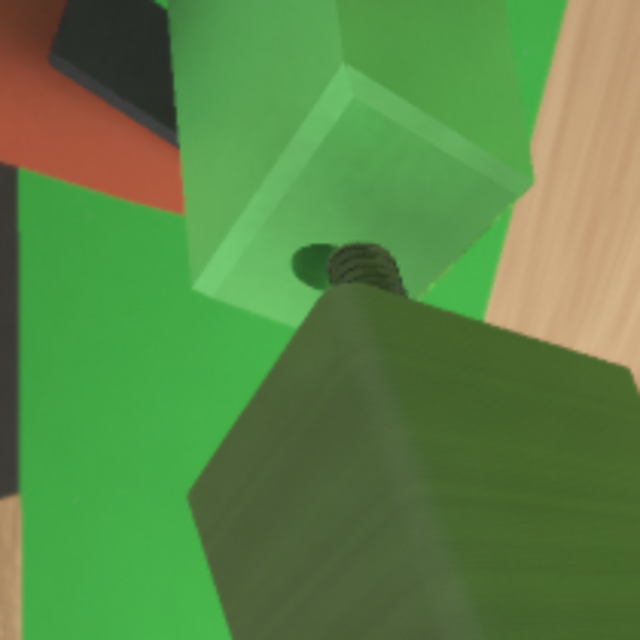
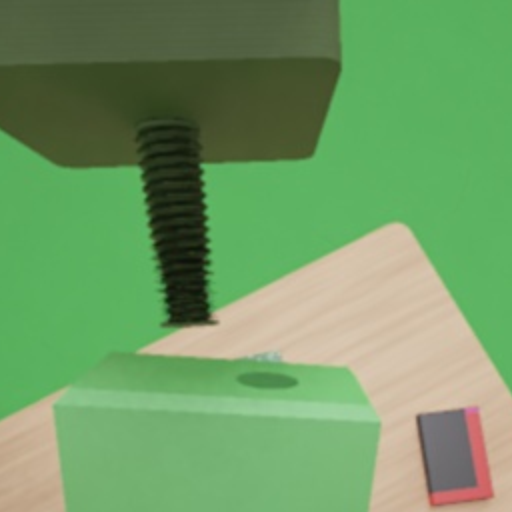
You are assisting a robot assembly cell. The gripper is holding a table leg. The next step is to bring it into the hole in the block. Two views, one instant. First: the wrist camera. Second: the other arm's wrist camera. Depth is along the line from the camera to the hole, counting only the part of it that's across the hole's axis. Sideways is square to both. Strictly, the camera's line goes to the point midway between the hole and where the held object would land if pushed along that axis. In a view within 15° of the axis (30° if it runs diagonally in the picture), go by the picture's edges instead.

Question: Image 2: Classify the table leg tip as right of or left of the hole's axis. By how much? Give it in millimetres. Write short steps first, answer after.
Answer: Leading end at (190, 326), hole at (267, 380)
Gap along the axis ≈ 5.3 mm
Pushed straight in, it lands at (191, 379)
Its miss has a component of 76.2 px left
Scale that way ≈ 9.67 px/mm
Offset = 76.2 / 9.67 = 7.9 mm
Final answer: 7.9 mm left

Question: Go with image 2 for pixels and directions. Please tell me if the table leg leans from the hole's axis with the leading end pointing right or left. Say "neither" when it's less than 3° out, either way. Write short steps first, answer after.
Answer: Leading end at (190, 326)
20 mm back along its center line: (162, 87)
If it were straight, that would be at (187, 79)
The difference has a component of 28.0 px left
At about 12.22 px/mm, that's 28.0 / 12.22 = 2.3 mm
Its rear end leans asin(2.3 / 20) = 7° that way, so its leading end points right
Final answer: right

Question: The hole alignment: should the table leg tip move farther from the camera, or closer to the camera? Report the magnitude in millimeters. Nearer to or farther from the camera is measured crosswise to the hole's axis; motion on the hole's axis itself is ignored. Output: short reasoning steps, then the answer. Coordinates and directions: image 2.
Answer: Image 2: leading end at (190, 326), hole at (267, 380)
Image 1: leading end at (360, 265), hole at (329, 269)
Let g be the gap along the axis, d the offset away from image 2's camera, and s the offset to the right in image 2
s ≈ -7.9 mm
In image 2 it looks 4.7 mm out along the axis: 0.96 g + 0.27 d + 0.02 s = 4.7
In image 1 it looks 2.5 mm across the axis (right is positive): 0.9 d - 0.44 s = 2.5
Solving: g = 5.4 mm, d = -1.1 mm
Final answer: 1.1 mm farther

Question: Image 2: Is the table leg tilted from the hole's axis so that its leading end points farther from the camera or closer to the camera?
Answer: closer
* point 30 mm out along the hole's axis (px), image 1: (364, 563)
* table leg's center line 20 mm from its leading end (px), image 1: (431, 466)
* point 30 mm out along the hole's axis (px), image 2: (284, 26)
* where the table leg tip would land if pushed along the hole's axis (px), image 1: (353, 212)
